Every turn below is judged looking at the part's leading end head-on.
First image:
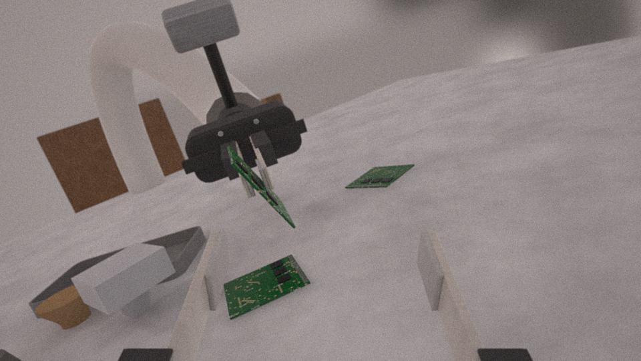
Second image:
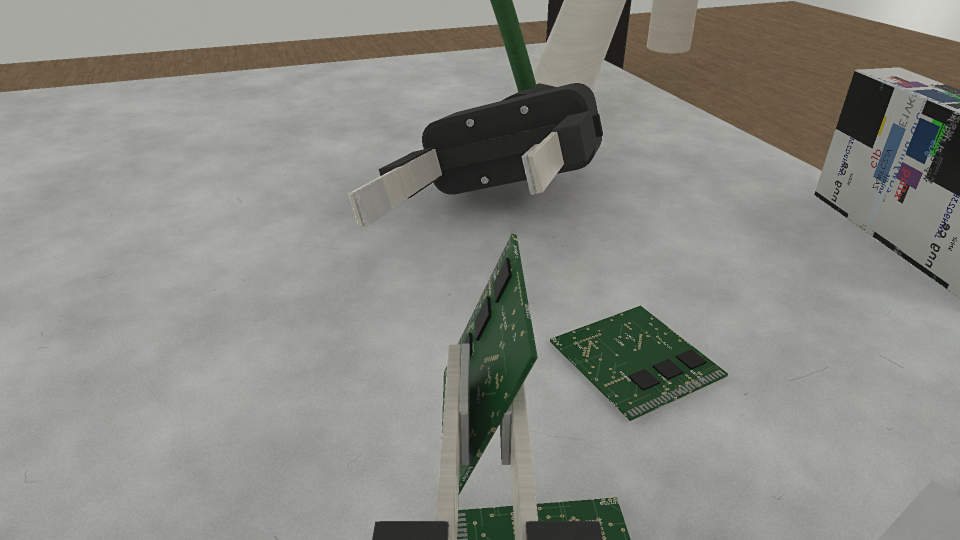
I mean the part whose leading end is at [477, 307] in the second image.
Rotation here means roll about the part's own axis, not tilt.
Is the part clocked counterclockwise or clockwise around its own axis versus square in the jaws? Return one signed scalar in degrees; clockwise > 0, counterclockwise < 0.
-22
